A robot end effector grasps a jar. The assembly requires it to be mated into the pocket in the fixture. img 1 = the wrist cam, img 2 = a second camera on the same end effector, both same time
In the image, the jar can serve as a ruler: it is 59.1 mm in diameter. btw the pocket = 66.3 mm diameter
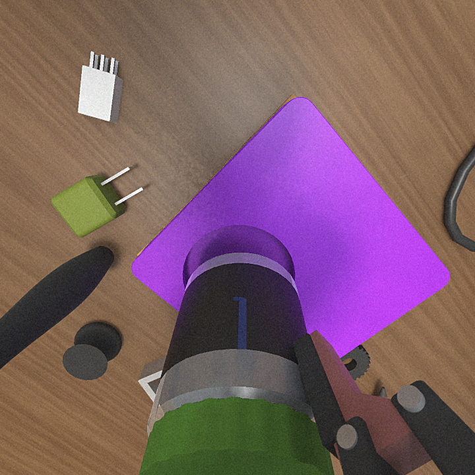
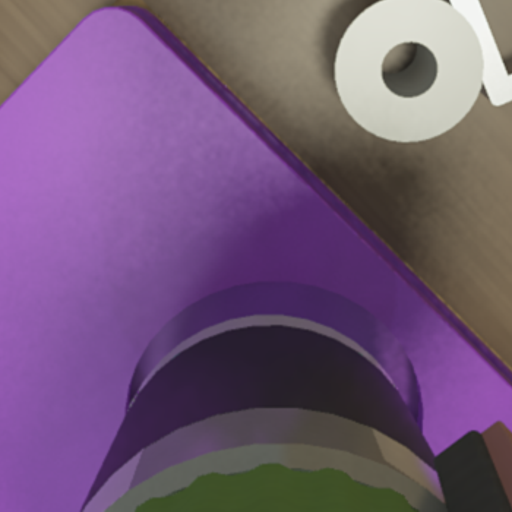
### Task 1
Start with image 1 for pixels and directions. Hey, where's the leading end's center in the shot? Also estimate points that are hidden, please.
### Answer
[241, 296]
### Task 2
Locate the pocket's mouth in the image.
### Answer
[238, 278]
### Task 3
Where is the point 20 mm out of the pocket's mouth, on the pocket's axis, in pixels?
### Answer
[238, 297]
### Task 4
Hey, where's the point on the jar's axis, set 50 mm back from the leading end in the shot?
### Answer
[239, 387]
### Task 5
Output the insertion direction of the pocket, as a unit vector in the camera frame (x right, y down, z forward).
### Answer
[0.01, -0.34, 0.94]
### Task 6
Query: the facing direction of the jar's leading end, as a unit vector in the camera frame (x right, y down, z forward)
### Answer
[0.03, -0.51, 0.86]
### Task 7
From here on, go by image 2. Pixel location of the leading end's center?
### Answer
[267, 459]
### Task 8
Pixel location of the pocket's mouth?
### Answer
[274, 421]
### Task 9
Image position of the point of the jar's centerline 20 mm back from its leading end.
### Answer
[269, 505]
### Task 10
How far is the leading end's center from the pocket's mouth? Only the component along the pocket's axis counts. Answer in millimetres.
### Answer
16.7 mm
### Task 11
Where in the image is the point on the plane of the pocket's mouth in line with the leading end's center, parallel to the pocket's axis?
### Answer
[268, 415]
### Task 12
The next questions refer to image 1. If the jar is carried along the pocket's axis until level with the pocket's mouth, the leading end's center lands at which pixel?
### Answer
[241, 281]
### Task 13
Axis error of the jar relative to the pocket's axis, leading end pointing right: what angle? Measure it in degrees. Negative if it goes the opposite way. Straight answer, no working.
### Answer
1
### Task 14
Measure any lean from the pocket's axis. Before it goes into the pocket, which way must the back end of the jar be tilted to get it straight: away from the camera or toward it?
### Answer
The back end must be tilted 11° toward the camera.
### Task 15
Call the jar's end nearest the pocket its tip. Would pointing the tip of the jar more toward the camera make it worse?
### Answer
Yes
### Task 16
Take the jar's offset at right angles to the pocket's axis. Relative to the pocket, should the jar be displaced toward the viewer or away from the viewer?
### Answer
Toward the viewer
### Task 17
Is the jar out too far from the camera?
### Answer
Yes
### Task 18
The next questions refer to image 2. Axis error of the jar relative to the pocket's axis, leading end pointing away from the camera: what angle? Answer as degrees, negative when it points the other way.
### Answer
11
